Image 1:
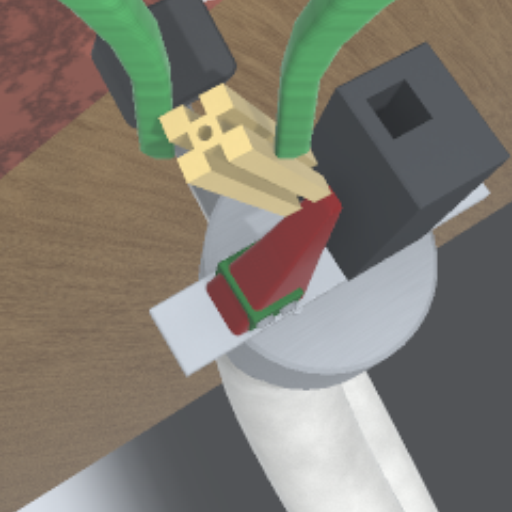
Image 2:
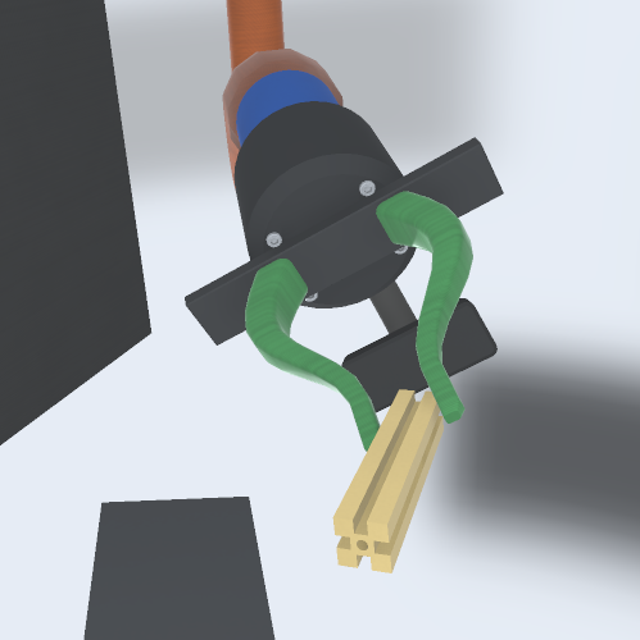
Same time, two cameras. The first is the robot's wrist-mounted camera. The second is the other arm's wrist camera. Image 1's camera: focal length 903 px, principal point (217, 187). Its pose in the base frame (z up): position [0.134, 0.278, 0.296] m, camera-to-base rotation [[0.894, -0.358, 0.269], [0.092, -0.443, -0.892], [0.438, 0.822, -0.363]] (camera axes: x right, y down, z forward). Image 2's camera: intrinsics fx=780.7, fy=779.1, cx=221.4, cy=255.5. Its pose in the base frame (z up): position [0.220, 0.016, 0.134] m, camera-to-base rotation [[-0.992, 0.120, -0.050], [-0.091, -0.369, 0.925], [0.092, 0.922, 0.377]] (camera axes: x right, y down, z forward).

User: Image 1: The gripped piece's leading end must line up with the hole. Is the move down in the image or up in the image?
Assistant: Up
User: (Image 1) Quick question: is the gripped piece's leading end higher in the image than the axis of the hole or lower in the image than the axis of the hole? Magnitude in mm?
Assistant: 19.8 mm lower
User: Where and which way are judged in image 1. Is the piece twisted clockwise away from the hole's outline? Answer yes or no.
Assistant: Yes
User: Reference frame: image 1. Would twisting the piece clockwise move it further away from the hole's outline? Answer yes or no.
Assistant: Yes
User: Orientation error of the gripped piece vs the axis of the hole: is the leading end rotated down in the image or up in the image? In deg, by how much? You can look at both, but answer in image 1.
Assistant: 14 degrees up
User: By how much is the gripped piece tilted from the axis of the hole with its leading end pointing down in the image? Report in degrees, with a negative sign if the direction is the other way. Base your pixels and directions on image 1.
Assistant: -14
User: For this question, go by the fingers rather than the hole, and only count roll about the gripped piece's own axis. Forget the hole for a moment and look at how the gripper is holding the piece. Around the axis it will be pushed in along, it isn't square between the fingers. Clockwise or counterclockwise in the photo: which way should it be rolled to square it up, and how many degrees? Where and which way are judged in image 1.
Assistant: clockwise, 24 degrees
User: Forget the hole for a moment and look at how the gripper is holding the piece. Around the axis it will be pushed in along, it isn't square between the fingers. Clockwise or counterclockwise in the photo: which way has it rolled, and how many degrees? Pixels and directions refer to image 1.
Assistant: counterclockwise, 24 degrees
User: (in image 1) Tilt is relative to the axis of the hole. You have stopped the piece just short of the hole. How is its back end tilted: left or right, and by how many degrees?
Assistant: Left, 24°
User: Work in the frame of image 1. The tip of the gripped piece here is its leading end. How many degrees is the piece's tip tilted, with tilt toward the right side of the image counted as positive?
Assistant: 24°
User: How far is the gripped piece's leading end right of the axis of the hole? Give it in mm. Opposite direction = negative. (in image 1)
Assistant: -23.6
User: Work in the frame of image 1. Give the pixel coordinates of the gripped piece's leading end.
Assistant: (297, 182)
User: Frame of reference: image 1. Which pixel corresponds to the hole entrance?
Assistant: (399, 108)
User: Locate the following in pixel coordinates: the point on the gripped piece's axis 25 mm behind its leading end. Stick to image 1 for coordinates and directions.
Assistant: (264, 164)
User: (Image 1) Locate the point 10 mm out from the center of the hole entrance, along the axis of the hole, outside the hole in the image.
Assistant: (415, 86)
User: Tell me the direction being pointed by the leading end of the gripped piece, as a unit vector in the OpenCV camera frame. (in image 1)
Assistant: [0.30, 0.11, 0.95]
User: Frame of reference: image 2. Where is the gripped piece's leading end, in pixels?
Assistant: (362, 545)
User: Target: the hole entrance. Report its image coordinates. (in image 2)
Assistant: (195, 551)
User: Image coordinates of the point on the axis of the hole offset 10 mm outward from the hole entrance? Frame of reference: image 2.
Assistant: (193, 516)
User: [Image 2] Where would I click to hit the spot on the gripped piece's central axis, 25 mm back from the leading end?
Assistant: (392, 475)
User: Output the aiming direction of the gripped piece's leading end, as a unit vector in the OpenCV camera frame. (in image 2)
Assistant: [-0.41, 0.27, -0.87]
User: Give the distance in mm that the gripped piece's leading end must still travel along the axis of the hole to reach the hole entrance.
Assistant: 5.8 mm
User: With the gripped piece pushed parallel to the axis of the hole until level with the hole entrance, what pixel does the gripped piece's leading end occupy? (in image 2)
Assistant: (370, 566)
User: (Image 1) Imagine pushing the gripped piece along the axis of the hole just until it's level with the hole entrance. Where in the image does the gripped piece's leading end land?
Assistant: (291, 192)
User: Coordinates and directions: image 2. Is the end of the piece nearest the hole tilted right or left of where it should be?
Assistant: left
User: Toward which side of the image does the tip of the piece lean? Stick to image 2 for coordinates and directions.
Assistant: Left
